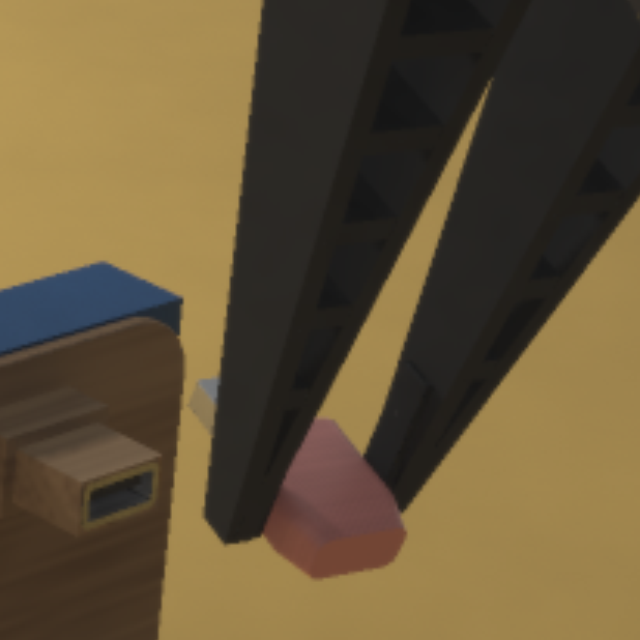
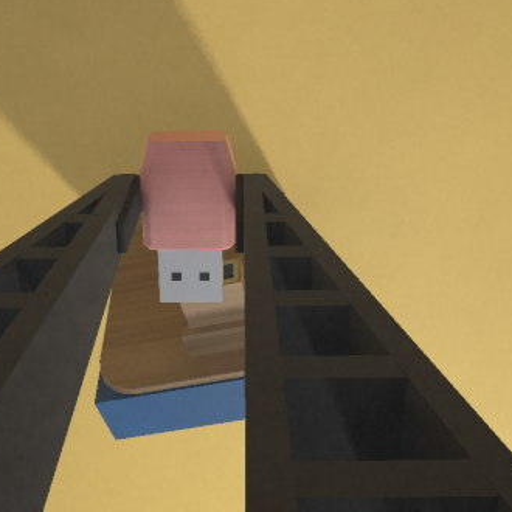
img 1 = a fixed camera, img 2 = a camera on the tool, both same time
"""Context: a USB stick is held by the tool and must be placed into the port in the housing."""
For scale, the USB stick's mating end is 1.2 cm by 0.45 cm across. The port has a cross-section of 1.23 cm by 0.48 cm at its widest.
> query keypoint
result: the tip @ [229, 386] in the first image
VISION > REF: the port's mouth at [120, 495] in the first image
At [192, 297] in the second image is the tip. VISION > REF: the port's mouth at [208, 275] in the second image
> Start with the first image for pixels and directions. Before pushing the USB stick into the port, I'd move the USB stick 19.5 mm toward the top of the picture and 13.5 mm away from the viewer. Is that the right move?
No. That move goes the wrong way. Tilt the USB stick's rear end 21.6 degrees toward the top of the picture, pivoting on its tip. Move the USB stick 19.5 mm toward the bottom of the picture and 13.5 mm away from the viewer. Then slide it straight in.
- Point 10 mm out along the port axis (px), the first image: [171, 522]
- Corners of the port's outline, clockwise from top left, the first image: [89, 490], [153, 469], [150, 500], [87, 522]
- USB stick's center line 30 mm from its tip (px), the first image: [347, 539]
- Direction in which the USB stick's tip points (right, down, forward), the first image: [-0.48, -0.70, 0.52]
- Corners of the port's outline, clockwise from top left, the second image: [184, 272], [233, 263], [234, 278], [183, 286]
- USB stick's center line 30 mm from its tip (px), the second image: [187, 149]
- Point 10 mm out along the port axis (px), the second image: [198, 245]
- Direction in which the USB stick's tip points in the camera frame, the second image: [0.00, 0.96, 0.29]
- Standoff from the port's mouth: 19.0 mm
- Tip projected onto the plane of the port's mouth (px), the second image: [214, 356]
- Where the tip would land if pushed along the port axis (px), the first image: [127, 338]

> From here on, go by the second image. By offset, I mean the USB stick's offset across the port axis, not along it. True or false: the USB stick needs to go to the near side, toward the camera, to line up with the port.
False

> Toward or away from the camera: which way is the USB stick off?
Toward the camera
